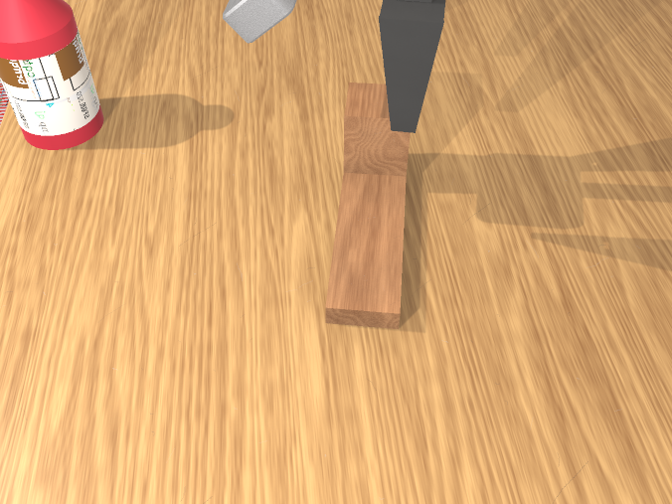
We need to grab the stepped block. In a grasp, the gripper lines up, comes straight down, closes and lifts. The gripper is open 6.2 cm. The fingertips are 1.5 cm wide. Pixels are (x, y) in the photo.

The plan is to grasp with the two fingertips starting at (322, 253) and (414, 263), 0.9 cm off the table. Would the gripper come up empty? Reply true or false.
false
